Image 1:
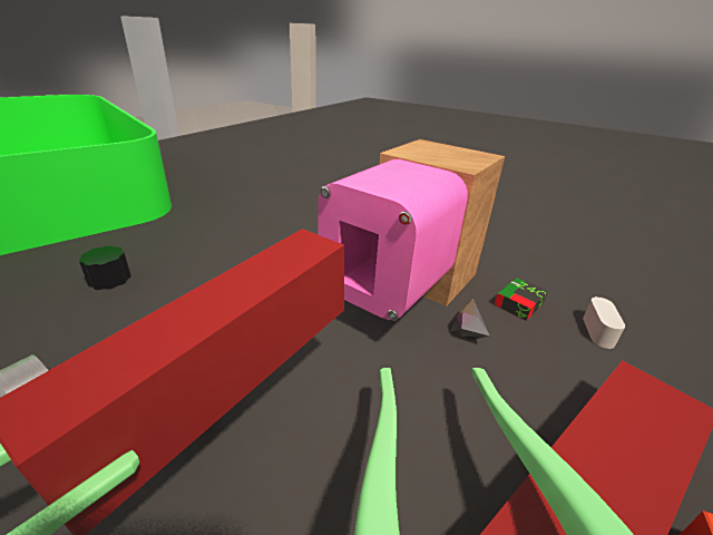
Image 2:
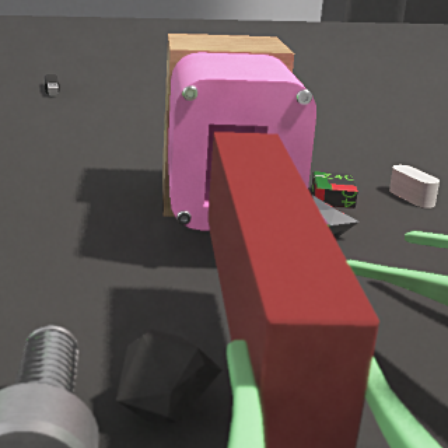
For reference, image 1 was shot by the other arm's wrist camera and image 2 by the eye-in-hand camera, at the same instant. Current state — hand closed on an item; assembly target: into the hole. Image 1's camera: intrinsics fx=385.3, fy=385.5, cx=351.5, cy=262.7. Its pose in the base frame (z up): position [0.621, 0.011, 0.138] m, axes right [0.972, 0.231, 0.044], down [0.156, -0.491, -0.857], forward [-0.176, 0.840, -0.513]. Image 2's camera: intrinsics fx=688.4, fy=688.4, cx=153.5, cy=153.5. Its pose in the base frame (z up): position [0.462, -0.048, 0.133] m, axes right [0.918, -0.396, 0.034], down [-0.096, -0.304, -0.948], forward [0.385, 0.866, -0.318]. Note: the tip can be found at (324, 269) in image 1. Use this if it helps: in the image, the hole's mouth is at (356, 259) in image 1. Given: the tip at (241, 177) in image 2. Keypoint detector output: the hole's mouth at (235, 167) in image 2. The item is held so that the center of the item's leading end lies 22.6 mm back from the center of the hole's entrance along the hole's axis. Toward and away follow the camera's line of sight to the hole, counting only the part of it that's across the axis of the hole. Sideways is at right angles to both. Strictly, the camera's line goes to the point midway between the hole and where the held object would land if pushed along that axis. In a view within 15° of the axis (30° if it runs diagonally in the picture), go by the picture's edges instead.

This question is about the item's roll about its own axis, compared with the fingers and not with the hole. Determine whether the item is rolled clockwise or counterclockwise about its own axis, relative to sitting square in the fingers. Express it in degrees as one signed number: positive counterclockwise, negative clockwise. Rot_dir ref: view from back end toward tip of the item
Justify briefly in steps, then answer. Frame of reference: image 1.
Across its tip, its midline runs from (306, 261) to (343, 278)
Square in the fingers, that would run from (306, 262) to (343, 277)
So it's rolled about 2° clockwise
Answer: -2

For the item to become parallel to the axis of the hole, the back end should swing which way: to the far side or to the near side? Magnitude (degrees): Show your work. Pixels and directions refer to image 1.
If it were straight, the item would be seen about 49° from end-on
It's seen about 51° from end-on
Its back end leans 51 - 49 = 2° to the far side, so its tip points to the near side
Answer: near side, 2°

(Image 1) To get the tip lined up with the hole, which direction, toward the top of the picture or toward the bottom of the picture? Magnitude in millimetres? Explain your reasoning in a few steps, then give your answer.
Tip at (324, 269), hole at (356, 259)
Gap along the axis ≈ 22.6 mm
Pushed straight in, it lands at (355, 250)
Its miss has a component of 7.6 px toward the top of the picture
Scale that way ≈ 2.12 px/mm
Offset = 7.6 / 2.12 = 3.6 mm
Answer: down, 3.6 mm

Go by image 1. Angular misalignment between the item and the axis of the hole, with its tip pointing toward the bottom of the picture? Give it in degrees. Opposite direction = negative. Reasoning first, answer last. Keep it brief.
Tip at (324, 269)
50 mm back along its center line: (231, 336)
If it were straight, that would be at (228, 329)
The difference has a component of 6.8 px toward the bottom of the picture
At about 2.96 px/mm, that's 6.8 / 2.96 = 2.3 mm
Its back end leans asin(2.3 / 50) = 3° that way, so its tip points toward the top of the picture
Answer: -3

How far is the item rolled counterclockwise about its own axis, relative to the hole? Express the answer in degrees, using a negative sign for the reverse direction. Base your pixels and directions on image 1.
0

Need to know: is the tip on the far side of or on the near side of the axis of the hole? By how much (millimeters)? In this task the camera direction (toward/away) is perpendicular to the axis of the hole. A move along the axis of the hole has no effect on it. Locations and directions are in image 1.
near side, 2.6 mm

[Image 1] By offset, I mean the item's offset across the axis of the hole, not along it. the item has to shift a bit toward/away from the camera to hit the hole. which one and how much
away, 2.6 mm
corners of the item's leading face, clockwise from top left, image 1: (304, 229), (344, 245), (343, 307), (308, 290)
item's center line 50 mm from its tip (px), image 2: (265, 247)
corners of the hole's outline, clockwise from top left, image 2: (208, 124), (268, 125), (260, 208), (203, 206)
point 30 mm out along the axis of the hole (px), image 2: (245, 196)
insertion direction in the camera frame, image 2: [0.00, -0.32, 0.95]
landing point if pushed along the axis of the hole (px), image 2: (234, 156)

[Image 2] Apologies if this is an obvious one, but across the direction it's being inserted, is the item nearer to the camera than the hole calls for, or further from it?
nearer
